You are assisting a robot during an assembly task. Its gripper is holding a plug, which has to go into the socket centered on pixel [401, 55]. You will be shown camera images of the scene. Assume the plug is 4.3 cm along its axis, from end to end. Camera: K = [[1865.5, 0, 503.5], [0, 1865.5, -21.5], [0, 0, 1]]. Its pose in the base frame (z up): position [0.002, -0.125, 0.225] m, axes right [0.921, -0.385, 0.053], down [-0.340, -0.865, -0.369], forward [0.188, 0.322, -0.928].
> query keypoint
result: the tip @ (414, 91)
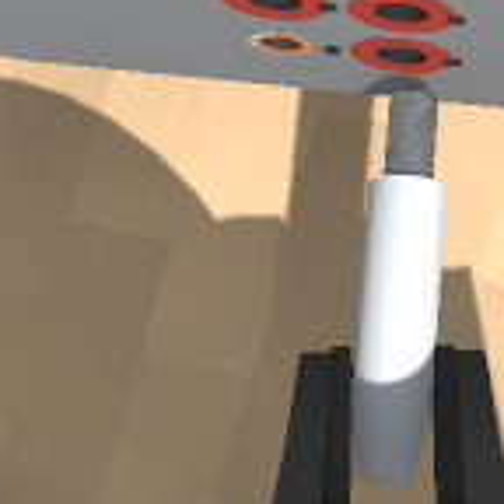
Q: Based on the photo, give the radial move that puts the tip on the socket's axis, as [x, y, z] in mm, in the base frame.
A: [-1.6, 0.8, 5.9]
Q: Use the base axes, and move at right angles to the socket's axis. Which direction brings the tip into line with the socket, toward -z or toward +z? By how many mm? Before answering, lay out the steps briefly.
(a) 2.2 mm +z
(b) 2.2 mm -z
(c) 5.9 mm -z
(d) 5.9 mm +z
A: Move to the right ≈ -1.9 mm, along [0.89, -0.46, -0.03]
Move away from the viewer ≈ -5.8 mm, along [-0.03, 0.01, -1.00]
z: -1.9 × -0.03 + -5.8 × -1.0 = 5.9 mm
Answer: d
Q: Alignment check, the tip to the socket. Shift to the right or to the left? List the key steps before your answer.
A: Tip at (414, 91), socket at (401, 55)
Gap along the axis ≈ 2.0 mm
Pushed straight in, it lands at (416, 74)
Its miss has a component of 17.4 px to the right
Scale that way ≈ 8.98 px/mm
Offset = 17.4 / 8.98 = 1.9 mm
Answer: Left
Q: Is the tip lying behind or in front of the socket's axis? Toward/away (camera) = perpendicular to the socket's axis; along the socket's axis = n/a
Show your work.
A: Tip at (414, 91), socket at (401, 55)
Gap along the axis ≈ 2.0 mm
Pushed straight in, it lands at (416, 74)
Its miss has a component of 16.9 px away from the viewer
Scale that way ≈ 2.92 px/mm
Offset = 16.9 / 2.92 = 5.8 mm
Answer: Behind
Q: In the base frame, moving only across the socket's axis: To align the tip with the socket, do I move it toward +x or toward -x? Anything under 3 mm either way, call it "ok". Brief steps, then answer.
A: Move to the right ≈ -1.9 mm, along [0.89, -0.46, -0.03]
Move away from the viewer ≈ -5.8 mm, along [-0.03, 0.01, -1.00]
x: -1.9 × 0.89 + -5.8 × -0.03 = -1.5 mm
Answer: ok
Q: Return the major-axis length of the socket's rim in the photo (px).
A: 53 px
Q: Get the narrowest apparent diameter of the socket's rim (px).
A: 17 px
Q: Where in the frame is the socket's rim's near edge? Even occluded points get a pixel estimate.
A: (402, 46)
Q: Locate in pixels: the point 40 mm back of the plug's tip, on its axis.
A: (387, 454)
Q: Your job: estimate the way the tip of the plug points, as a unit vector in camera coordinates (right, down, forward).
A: [0.05, -0.93, 0.37]
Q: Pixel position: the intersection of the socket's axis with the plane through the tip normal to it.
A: (399, 72)
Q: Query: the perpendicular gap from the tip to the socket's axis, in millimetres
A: 6.1 mm
